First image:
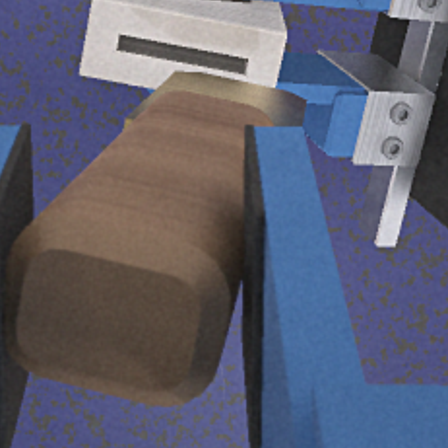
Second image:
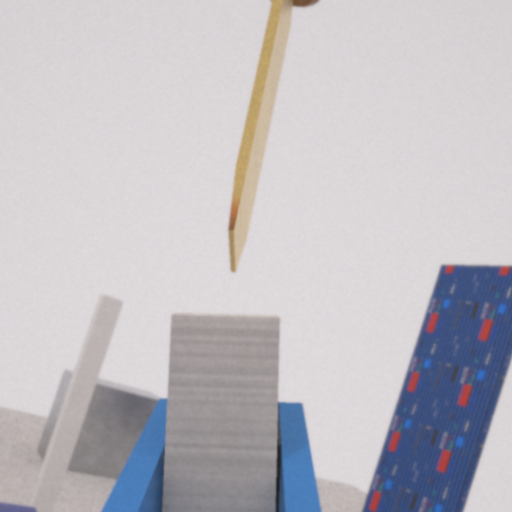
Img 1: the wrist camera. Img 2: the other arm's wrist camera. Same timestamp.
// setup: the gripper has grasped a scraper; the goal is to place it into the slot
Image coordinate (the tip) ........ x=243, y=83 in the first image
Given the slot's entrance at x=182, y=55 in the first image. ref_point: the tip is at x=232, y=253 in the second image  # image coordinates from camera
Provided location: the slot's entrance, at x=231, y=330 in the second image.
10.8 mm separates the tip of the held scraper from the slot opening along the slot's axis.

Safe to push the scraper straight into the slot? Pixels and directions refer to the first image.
No. Swing the scraper's tail end 6.5° right and 10.6° to the far side, pivoting on its tip. Move the scraper 1.10 cm left and 0.24 cm to the near side. Then guide it straight in.
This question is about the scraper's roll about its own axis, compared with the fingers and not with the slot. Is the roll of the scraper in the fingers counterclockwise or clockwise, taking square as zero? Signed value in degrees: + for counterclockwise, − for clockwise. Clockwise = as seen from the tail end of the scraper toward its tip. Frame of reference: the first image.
-11.1
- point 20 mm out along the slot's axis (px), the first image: x=180, y=89
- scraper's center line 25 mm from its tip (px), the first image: x=230, y=105
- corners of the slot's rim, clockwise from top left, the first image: x=119, y=34, x=248, y=59, x=245, y=75, x=116, y=50
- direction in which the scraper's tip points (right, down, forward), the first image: [0.15, -0.07, 0.99]
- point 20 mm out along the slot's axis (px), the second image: x=235, y=219
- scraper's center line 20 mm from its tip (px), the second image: x=255, y=143
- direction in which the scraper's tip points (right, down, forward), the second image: [-0.19, 0.95, -0.25]
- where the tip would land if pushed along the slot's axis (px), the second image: x=229, y=321
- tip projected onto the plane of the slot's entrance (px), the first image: x=241, y=65
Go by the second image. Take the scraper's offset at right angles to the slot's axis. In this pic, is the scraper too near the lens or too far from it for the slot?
Too near
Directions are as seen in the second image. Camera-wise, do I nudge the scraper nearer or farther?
farther
